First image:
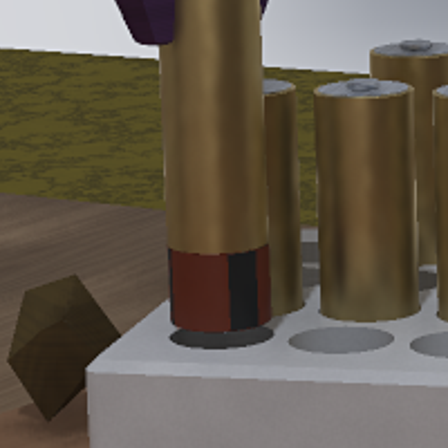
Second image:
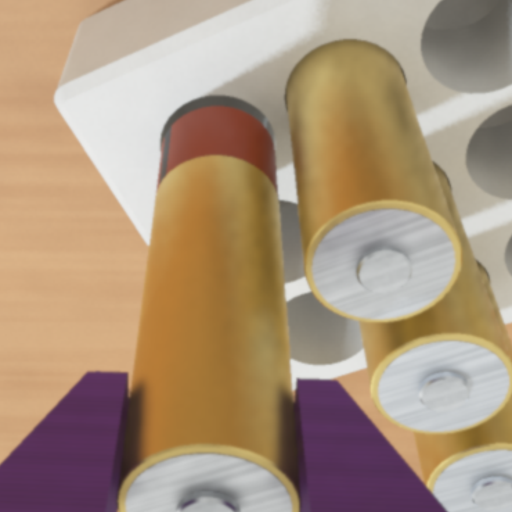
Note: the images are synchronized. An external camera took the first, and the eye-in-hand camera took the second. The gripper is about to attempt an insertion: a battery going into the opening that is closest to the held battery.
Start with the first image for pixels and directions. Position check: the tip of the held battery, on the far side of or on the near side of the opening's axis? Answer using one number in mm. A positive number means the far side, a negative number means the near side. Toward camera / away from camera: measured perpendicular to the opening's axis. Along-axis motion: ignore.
+0.1

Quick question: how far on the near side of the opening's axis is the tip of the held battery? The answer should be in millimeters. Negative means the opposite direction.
-0.1
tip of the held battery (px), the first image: (221, 320)
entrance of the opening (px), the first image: (221, 335)
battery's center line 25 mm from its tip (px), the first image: (215, 184)
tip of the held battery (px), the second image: (218, 154)
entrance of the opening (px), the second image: (217, 146)
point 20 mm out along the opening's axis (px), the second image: (215, 220)
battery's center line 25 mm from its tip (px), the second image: (215, 253)
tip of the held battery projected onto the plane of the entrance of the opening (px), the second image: (218, 145)
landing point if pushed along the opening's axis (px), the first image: (221, 335)
